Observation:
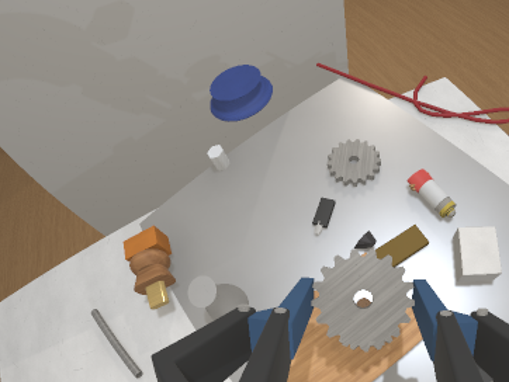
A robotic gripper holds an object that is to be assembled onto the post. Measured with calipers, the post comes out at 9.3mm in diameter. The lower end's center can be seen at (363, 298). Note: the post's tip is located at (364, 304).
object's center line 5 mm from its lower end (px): (363, 299)
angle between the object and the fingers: 16°

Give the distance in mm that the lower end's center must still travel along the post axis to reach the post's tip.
Hard to tell when looking along the axis: probably 7 to 27 mm. A look from the side would settle it.
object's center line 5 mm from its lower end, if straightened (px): (362, 296)
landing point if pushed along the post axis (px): (364, 305)

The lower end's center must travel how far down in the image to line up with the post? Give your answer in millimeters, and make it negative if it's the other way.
0

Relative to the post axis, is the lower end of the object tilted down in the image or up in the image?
up

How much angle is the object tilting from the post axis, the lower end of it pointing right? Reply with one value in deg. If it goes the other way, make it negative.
-3
